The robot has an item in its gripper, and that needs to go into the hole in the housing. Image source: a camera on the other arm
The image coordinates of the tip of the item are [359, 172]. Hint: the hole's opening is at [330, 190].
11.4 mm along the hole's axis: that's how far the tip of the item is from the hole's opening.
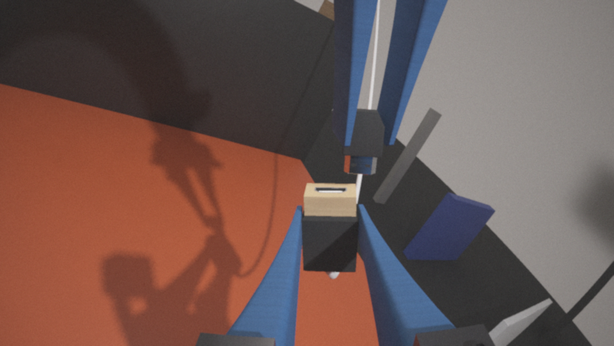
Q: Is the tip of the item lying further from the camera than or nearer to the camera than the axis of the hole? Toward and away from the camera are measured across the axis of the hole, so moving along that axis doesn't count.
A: Nearer

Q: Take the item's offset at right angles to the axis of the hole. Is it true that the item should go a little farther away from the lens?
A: Yes

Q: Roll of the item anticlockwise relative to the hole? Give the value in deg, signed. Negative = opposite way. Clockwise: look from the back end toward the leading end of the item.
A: 0

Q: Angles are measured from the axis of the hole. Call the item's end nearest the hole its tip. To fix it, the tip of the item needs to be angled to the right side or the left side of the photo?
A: It needs to be angled to the right side.

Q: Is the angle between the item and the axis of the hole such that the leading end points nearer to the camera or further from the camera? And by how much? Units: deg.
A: 1 degree further

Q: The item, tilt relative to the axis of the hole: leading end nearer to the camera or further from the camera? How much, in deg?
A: 1 degree further

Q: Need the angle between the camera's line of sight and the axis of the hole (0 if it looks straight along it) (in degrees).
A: 64

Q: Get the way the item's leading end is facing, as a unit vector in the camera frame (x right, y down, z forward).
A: [-0.02, 0.91, 0.41]

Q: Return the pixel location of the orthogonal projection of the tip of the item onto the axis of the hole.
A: [330, 167]

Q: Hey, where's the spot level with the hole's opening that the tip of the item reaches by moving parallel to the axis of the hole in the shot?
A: [358, 195]

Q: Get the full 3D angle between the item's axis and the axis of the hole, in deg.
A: 4
